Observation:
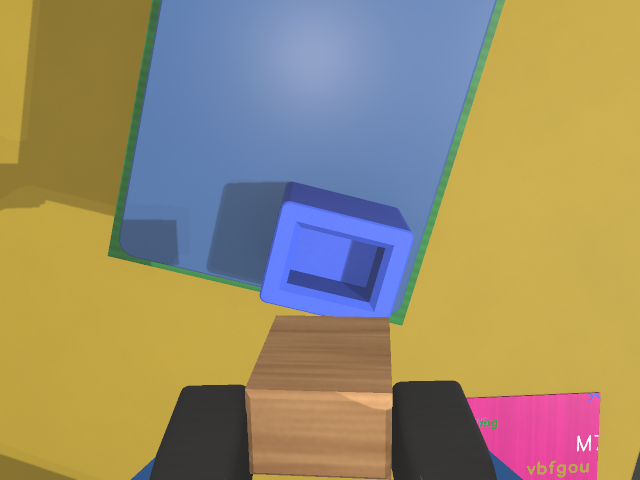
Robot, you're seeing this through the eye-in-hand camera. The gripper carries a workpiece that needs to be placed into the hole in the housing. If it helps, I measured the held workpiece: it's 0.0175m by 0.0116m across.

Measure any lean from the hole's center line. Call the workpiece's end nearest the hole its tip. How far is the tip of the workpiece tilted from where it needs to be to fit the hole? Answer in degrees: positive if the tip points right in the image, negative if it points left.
+6°

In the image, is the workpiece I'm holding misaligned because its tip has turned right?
Yes

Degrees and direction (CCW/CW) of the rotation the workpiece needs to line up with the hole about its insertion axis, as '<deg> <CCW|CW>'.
15 CW

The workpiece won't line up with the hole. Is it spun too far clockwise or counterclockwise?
It's spun 15° too far counterclockwise.

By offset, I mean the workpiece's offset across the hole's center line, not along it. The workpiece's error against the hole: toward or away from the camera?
Toward

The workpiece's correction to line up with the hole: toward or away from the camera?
Away

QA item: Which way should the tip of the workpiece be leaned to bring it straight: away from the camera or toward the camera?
The tip should be leaned 2° toward the camera.

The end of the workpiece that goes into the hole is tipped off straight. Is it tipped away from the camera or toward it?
away

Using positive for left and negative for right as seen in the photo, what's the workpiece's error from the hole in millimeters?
+1.9 mm

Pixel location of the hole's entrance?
(335, 267)

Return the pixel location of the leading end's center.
(333, 348)

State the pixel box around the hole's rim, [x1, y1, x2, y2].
[286, 229, 386, 305]

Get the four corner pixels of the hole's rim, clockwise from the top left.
(300, 229), (386, 249), (369, 305), (286, 285)

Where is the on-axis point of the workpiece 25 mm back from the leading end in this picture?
(318, 435)

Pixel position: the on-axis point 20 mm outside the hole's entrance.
(339, 300)

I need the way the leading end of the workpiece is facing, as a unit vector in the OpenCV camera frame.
[0.09, -0.25, 0.96]

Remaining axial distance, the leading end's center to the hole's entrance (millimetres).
42.0 mm

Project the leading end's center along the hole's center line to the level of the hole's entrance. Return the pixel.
(327, 265)
